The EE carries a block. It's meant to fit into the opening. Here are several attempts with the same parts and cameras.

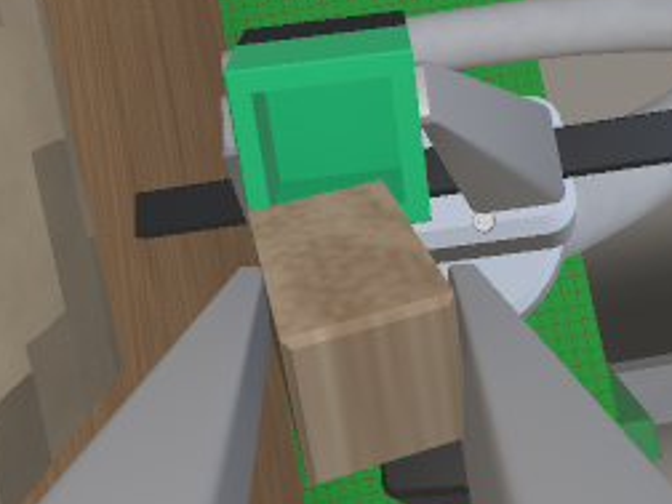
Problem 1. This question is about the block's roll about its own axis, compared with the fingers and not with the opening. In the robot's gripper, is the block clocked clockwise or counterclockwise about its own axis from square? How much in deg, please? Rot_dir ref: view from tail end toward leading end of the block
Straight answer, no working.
counterclockwise, 8°

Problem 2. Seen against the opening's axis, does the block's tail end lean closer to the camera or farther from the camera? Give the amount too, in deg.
closer, 2°
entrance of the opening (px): (329, 149)
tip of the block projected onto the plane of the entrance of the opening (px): (331, 161)

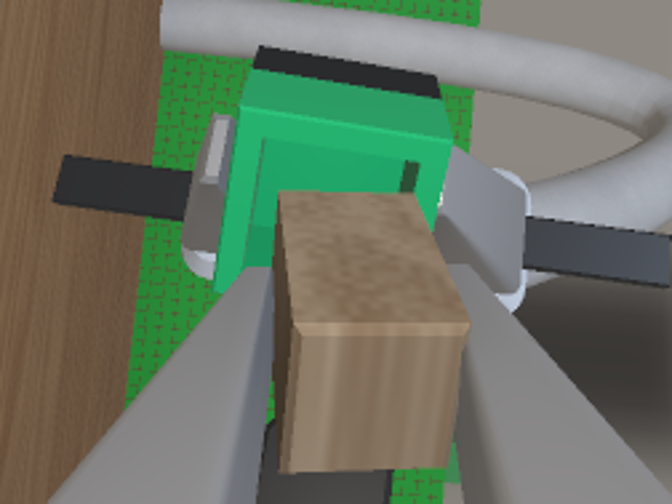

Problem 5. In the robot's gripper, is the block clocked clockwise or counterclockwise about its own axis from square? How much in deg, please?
clockwise, 6°

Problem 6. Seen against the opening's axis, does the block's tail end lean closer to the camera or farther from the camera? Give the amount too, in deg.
closer, 1°
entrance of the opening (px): (328, 220)
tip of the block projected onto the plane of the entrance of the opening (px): (340, 206)

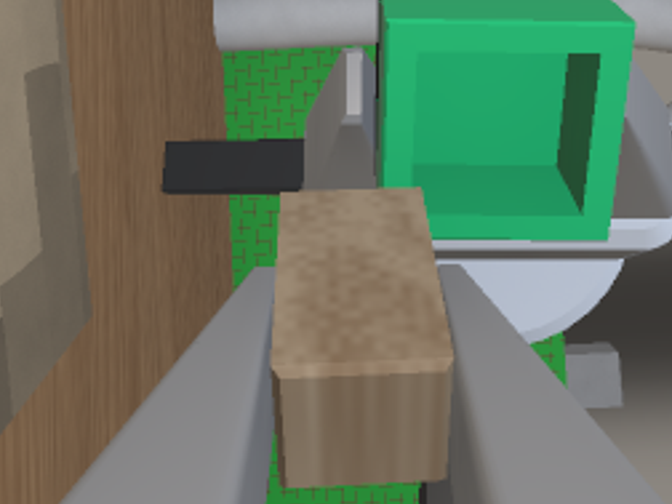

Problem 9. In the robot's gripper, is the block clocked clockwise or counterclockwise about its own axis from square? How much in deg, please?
0°

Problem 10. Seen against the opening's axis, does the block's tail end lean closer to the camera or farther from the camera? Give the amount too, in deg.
farther, 8°
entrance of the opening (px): (502, 136)
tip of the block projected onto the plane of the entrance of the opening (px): (351, 233)

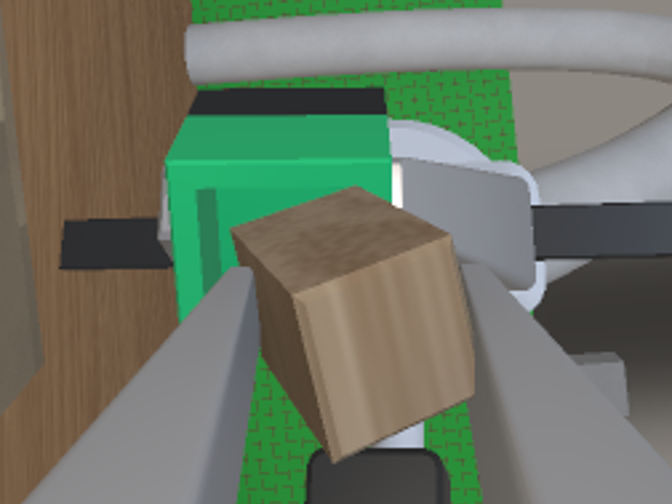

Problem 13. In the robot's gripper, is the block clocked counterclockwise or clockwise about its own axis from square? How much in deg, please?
counterclockwise, 13°

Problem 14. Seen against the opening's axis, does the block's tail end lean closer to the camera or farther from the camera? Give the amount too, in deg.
closer, 19°
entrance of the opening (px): (281, 260)
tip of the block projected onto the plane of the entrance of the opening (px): (310, 240)

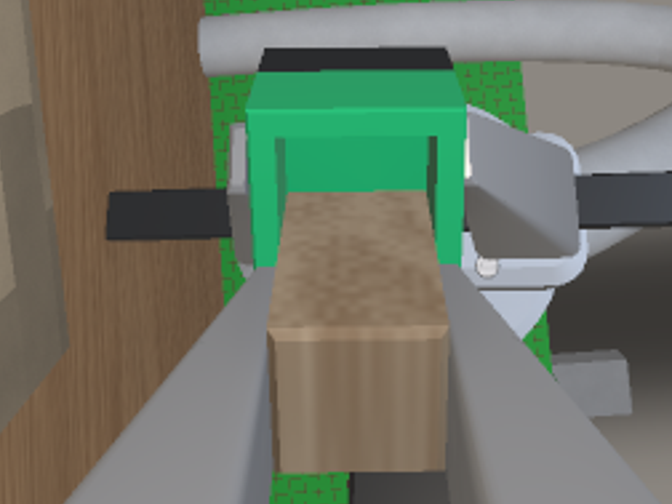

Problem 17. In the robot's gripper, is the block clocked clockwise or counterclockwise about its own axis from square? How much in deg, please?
0°

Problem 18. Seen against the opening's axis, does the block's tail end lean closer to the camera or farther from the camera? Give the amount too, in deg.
0°
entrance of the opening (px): (356, 209)
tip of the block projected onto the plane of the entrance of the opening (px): (356, 209)

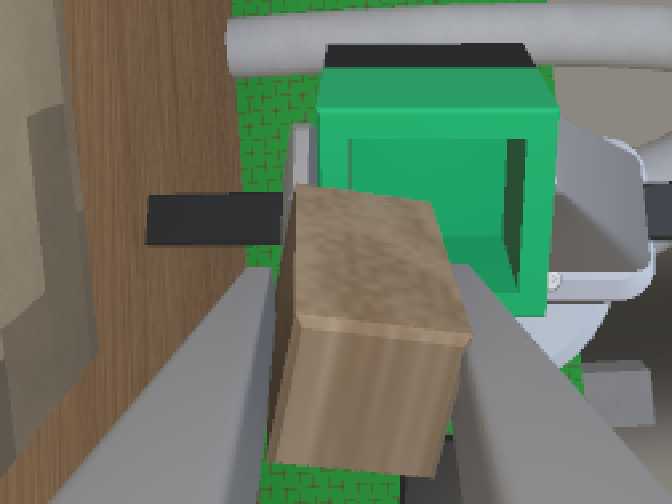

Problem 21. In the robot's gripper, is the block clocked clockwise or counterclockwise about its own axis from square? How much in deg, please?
clockwise, 11°

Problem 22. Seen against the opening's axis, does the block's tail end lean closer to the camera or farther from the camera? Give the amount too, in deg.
0°
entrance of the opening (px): (435, 218)
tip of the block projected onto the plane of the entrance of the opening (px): (350, 244)

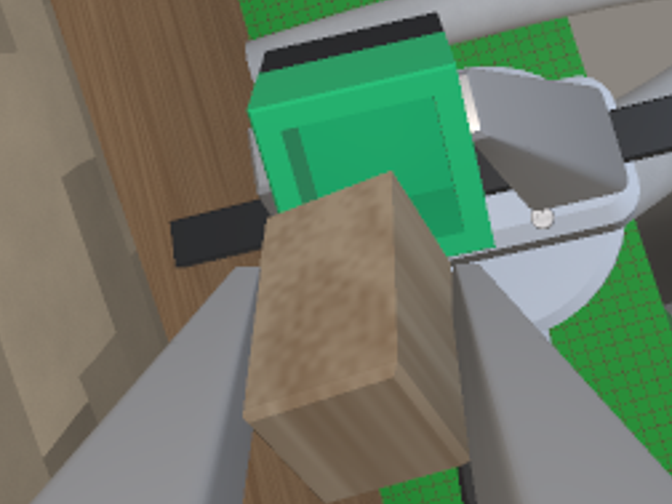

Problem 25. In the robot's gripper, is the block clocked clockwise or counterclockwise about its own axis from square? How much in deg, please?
counterclockwise, 27°

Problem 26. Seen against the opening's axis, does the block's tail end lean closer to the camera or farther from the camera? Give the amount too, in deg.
farther, 14°
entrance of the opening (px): (374, 182)
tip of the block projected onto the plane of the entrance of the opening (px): (359, 180)
